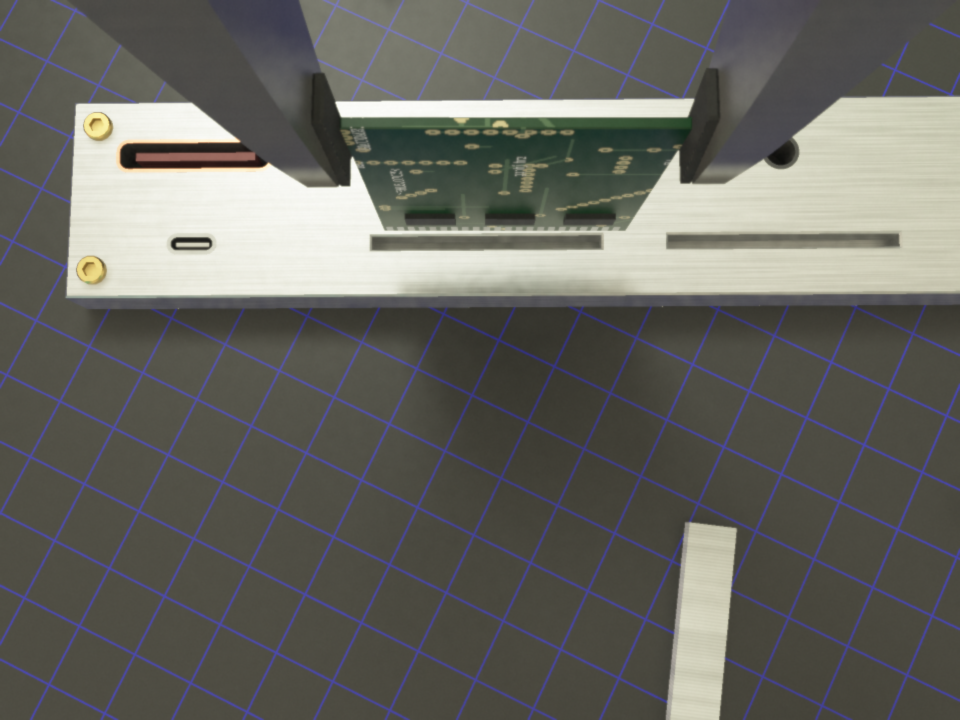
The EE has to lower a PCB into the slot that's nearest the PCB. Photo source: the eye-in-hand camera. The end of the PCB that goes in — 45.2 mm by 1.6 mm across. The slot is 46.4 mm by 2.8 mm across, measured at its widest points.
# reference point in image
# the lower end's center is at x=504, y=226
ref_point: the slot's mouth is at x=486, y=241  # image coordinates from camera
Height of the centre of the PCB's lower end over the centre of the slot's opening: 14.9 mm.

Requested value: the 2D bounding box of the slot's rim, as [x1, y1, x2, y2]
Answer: [371, 234, 601, 249]

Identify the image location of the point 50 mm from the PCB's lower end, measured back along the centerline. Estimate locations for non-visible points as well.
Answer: x=512, y=154

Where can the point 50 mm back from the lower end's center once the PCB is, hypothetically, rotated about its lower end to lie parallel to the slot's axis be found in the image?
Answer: x=506, y=137

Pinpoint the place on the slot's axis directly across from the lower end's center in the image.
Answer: x=485, y=222

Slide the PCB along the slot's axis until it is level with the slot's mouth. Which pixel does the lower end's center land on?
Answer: x=504, y=245

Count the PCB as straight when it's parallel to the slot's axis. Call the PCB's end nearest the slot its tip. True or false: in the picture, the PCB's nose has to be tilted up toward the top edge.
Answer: False

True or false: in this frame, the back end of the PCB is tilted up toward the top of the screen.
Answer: False

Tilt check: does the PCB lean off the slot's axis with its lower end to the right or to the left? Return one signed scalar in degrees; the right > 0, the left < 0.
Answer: -1

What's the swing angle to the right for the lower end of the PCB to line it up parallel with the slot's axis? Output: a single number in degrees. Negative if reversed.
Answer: 1

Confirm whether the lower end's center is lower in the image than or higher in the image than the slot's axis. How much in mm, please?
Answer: lower, 0.8 mm

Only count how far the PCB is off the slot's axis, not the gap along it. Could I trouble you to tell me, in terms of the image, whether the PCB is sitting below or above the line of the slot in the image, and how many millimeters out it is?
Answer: Below, 0.8 mm

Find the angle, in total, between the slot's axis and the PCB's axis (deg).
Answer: 3 deg
